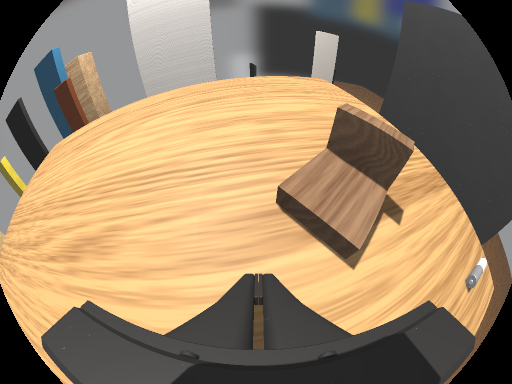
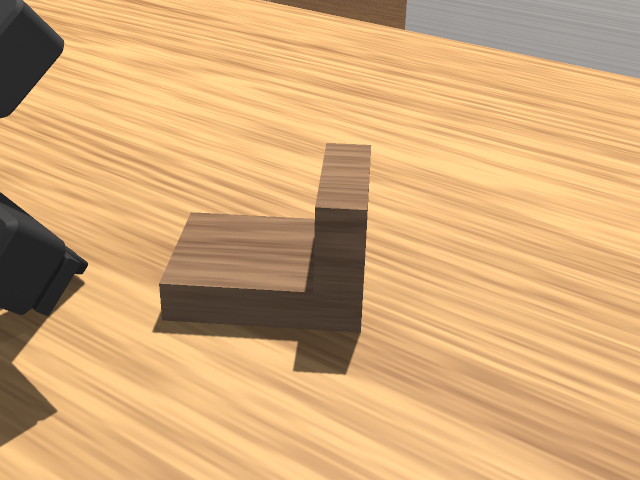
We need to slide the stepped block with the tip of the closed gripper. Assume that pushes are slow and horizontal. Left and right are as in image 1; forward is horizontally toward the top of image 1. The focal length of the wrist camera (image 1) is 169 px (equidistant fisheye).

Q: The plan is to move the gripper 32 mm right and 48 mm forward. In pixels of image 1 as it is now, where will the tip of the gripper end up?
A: (306, 200)

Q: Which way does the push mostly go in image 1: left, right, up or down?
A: up

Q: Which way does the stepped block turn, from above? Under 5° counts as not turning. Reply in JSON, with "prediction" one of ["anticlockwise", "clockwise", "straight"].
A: {"prediction": "clockwise"}

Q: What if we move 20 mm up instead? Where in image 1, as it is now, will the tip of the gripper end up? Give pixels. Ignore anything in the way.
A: (258, 269)

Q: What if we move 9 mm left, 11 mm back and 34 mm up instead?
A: (230, 293)
